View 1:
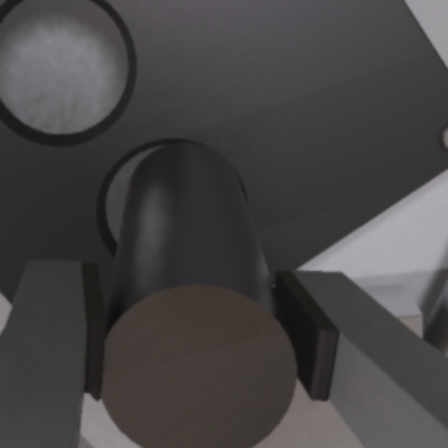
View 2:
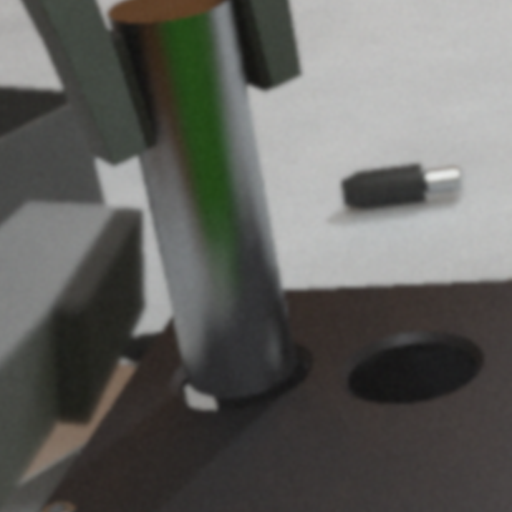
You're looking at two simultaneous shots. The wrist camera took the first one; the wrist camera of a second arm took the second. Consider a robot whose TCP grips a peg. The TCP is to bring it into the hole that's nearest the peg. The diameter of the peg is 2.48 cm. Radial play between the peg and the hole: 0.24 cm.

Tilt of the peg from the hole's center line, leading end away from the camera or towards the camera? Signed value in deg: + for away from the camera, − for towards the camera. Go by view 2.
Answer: 1
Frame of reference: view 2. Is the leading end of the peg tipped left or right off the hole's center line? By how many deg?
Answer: left, 1 deg
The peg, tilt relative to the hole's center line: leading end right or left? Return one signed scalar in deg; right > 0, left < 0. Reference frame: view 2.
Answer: -1
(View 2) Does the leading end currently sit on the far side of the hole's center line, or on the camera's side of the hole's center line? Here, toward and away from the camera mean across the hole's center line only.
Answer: camera's side
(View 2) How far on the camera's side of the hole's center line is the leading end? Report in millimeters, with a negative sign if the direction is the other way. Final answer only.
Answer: 4.8
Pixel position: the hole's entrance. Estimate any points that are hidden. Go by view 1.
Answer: x=171, y=213
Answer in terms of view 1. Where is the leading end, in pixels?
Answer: x=183, y=199
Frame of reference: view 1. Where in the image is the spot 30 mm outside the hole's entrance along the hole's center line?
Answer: x=172, y=260
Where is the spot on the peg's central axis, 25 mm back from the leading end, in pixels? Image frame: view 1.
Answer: x=186, y=234
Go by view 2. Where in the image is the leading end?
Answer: x=241, y=369
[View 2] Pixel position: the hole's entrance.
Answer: x=242, y=372
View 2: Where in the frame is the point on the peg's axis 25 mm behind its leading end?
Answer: x=222, y=271
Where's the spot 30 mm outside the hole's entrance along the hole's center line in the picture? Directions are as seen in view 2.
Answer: x=217, y=255
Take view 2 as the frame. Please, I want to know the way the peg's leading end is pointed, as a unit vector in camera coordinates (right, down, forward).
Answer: [0.10, 0.88, 0.46]
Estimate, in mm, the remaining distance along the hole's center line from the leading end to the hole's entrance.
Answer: 3.3 mm
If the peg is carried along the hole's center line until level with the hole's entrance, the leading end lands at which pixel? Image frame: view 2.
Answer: x=244, y=381
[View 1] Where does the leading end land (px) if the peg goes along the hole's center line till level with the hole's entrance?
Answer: x=183, y=195
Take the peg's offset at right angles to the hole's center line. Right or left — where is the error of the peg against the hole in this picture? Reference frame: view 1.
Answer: Right
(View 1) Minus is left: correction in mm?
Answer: -2.7 mm
